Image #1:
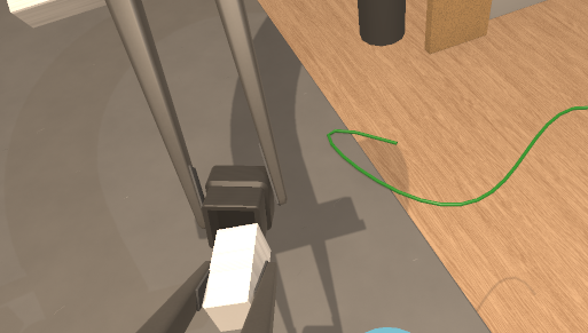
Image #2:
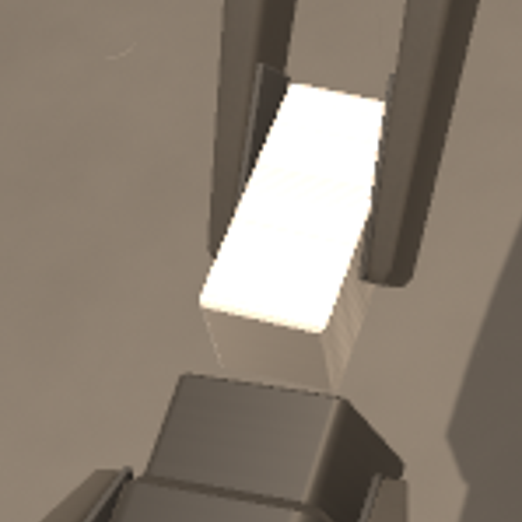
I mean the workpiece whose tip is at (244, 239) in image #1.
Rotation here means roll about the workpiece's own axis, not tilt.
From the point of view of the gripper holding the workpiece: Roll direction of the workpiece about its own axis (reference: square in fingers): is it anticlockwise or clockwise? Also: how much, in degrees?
13 degrees anticlockwise
